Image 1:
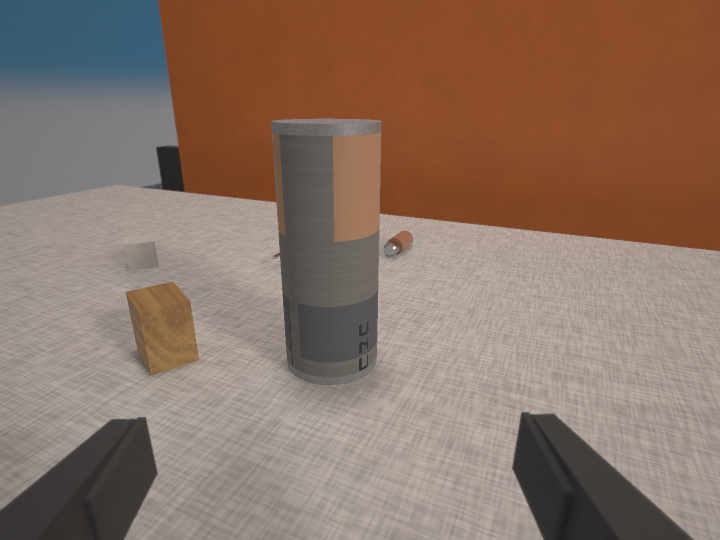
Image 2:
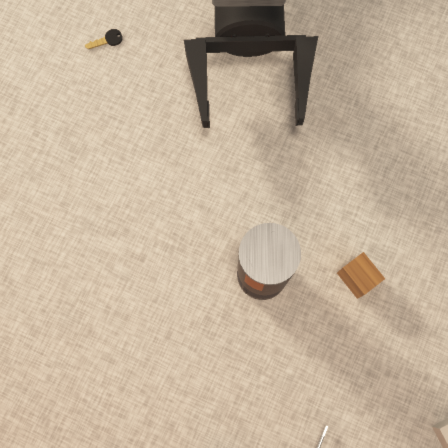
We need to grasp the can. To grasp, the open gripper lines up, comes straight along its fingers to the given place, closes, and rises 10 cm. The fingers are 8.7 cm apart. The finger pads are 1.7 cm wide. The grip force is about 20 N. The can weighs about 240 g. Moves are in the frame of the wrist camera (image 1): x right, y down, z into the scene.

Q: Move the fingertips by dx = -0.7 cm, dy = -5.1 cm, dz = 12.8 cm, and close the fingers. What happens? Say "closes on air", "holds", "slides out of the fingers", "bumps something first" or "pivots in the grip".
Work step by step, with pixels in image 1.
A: Open fingertips: [254, 252] and [418, 251]
Their height above the table: 6.8 cm
Way in: clear.
The fingers overlap it by 2.1 cm from their tips.
Width at the pads: 5.1 cm
Once gripped, the pads press on it about 15° from head-on.
Weight: about 240 g
Center of mass: [329, 251]
The pads can hold that.
Answer: holds
